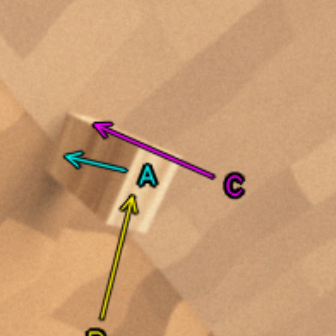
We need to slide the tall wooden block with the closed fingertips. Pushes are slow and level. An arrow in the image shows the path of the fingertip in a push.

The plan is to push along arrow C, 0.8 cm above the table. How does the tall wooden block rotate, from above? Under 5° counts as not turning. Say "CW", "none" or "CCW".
CCW
